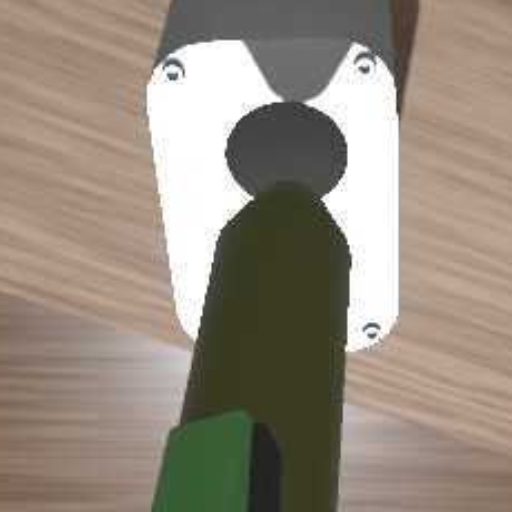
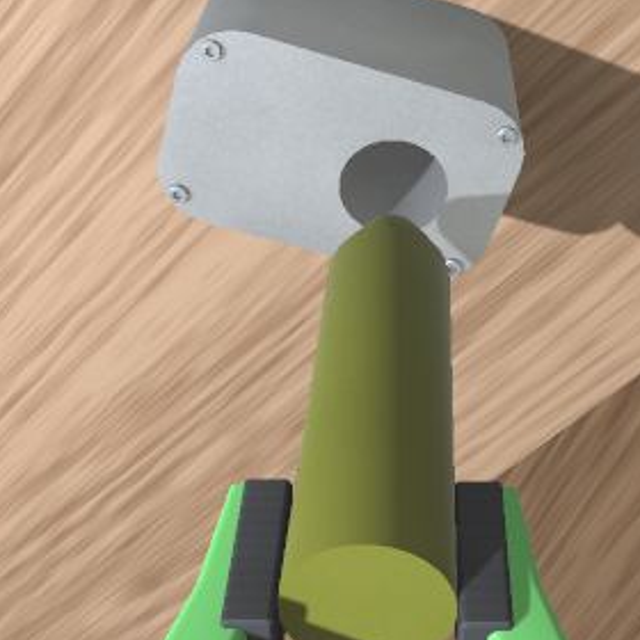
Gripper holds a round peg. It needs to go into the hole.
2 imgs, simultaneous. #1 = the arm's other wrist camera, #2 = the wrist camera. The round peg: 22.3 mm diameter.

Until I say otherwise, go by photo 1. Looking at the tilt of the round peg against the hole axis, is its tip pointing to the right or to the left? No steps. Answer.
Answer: Right

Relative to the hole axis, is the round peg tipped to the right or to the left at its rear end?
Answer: Left

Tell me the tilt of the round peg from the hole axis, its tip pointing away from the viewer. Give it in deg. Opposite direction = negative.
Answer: -2

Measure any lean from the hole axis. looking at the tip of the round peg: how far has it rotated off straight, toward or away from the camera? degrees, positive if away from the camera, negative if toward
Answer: -2°

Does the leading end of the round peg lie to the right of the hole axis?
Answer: Yes
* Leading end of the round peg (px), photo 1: [289, 209]
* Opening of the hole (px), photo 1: [286, 155]
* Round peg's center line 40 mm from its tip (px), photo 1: [268, 369]
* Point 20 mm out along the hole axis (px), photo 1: [282, 217]
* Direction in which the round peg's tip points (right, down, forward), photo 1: [0.06, -0.60, 0.80]
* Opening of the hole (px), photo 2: [393, 188]
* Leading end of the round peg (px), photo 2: [391, 241]
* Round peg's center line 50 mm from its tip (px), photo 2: [380, 406]
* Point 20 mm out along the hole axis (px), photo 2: [391, 241]
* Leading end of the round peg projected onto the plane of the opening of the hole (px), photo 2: [393, 193]
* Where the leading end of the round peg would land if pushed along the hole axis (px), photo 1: [292, 153]
